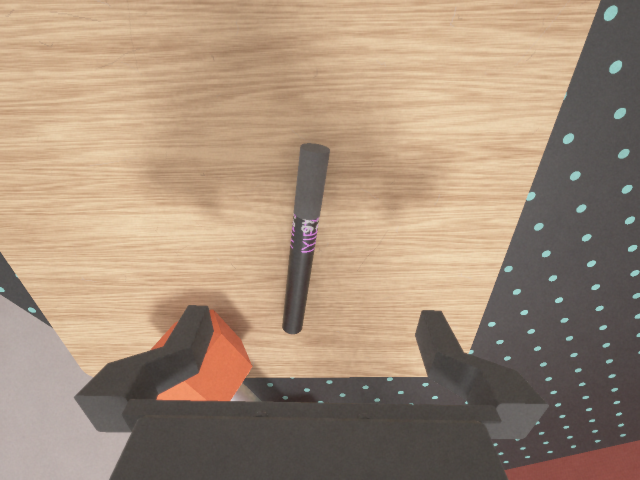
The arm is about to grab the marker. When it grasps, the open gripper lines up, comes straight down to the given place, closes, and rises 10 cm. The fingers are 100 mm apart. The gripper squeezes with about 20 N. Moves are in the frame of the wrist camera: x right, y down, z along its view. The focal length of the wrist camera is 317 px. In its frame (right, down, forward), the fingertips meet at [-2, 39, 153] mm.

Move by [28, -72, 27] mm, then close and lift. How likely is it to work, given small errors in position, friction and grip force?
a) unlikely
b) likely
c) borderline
c

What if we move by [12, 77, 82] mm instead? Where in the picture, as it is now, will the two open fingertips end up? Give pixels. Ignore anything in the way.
[265, 394] and [400, 397]

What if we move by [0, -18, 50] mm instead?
[238, 272] and [393, 275]

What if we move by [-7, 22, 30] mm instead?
[217, 343] and [390, 347]

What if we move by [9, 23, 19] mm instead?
[240, 352] and [424, 356]
